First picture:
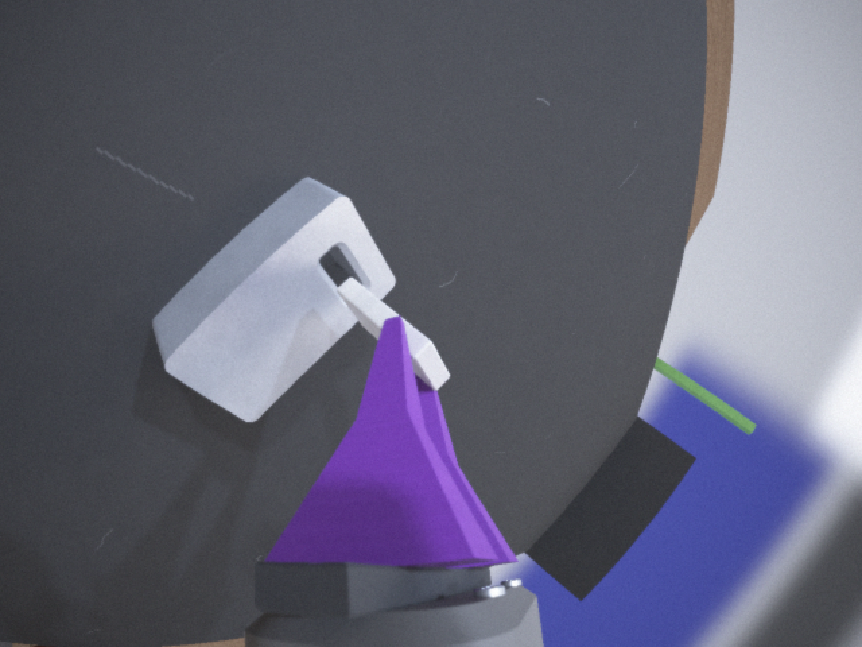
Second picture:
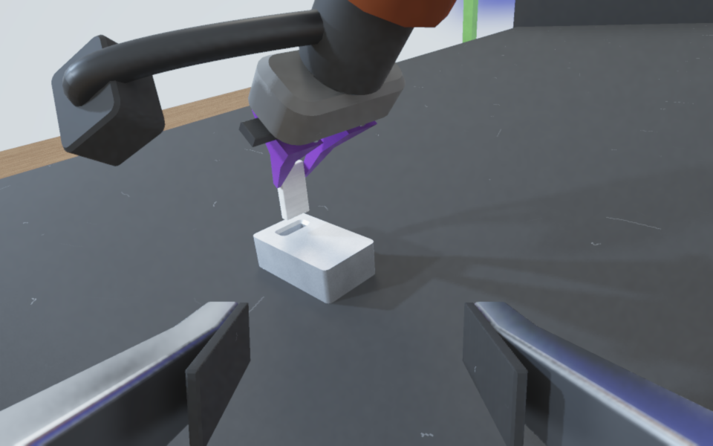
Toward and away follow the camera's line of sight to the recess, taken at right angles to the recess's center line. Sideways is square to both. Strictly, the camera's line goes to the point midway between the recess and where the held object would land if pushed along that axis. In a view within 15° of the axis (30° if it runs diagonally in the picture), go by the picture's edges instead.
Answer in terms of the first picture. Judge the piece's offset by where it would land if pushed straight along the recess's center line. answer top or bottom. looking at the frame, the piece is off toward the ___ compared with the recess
bottom
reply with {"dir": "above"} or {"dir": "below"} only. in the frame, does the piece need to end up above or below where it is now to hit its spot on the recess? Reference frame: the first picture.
{"dir": "above"}
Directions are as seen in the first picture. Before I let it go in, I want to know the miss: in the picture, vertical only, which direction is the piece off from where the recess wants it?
Down
